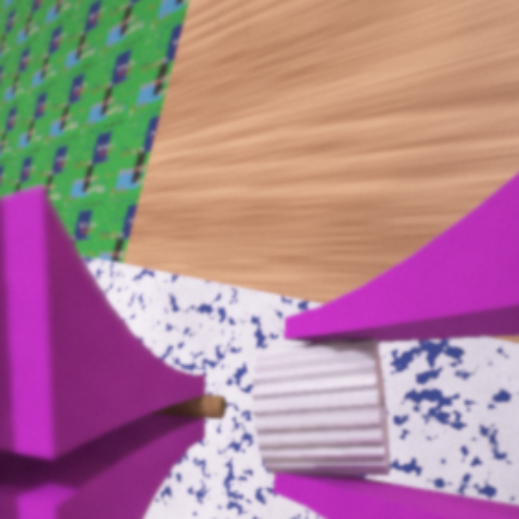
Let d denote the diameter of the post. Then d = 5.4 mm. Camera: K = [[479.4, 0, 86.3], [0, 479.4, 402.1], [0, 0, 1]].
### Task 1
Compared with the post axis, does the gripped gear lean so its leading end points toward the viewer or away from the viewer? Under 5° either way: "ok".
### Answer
ok

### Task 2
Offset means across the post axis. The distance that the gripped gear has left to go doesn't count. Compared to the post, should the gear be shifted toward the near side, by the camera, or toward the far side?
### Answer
Toward the near side, 2.4 mm.

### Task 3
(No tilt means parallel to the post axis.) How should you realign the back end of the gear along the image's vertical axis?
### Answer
Tilt it down

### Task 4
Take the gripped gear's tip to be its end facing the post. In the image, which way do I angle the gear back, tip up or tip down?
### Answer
Tip up

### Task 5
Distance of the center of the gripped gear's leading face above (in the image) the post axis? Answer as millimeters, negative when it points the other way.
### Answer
-0.3

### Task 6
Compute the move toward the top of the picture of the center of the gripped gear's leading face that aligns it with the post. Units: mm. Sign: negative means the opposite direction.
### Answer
0.3
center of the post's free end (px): (223, 407)
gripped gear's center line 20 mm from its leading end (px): (380, 404)
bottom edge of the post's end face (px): (222, 419)
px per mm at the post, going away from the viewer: 1.5
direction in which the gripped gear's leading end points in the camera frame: [-0.82, 0.08, 0.57]
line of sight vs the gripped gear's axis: 76°
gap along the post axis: 9.2 mm
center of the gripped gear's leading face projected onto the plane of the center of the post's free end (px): (226, 409)
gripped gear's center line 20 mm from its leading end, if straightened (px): (380, 419)
